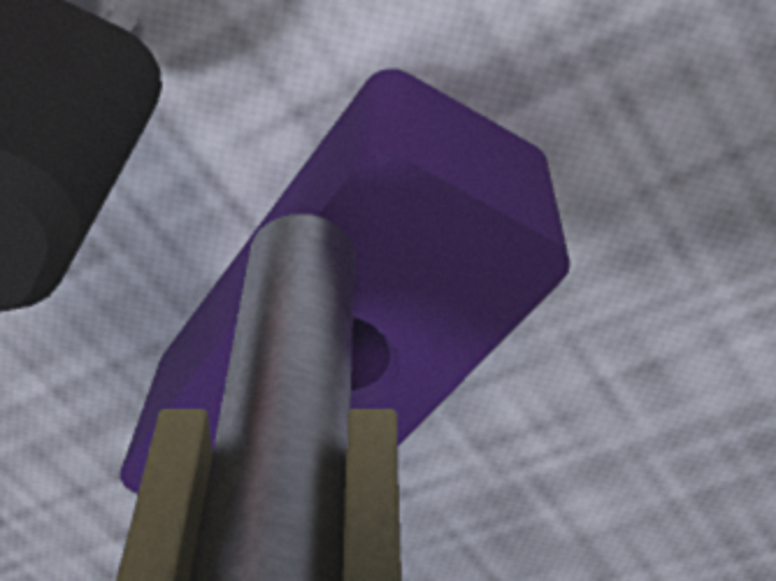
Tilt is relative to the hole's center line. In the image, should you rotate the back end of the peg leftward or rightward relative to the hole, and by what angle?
Leftward, 4.0°
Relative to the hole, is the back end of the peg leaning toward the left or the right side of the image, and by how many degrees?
Toward the right side, 4.0 degrees
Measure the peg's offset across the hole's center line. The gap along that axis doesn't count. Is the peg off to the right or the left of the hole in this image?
The left
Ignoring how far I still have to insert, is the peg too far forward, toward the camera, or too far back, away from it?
It's too far forward.
